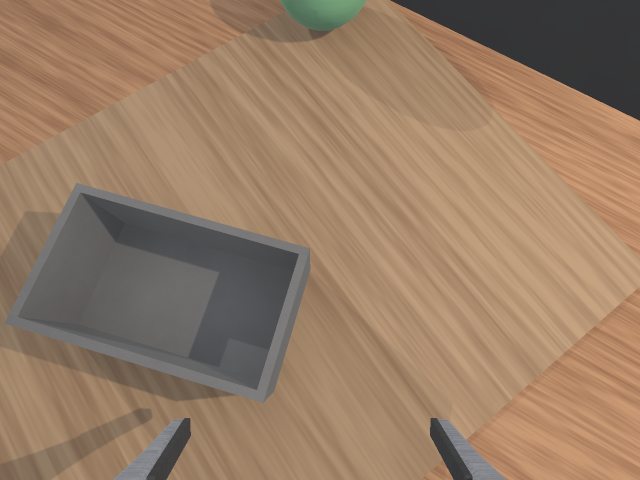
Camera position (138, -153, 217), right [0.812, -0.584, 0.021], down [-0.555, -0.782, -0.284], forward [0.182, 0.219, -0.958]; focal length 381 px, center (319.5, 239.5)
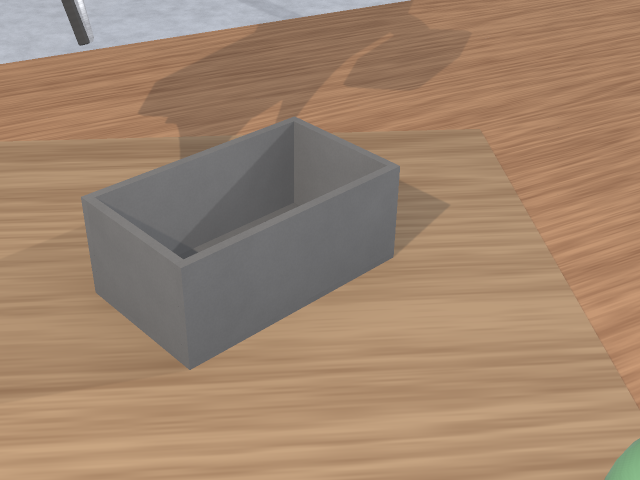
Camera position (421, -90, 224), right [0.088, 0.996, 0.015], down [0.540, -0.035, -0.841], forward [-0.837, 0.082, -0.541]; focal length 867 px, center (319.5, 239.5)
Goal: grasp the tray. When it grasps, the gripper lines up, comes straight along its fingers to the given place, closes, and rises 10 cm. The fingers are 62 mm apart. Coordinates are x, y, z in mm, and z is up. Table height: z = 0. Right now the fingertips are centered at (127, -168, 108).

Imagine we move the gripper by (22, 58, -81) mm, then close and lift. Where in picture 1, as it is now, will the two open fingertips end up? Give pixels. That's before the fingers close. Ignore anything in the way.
(219, 266) and (341, 267)

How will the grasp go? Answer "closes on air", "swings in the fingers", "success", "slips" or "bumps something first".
success
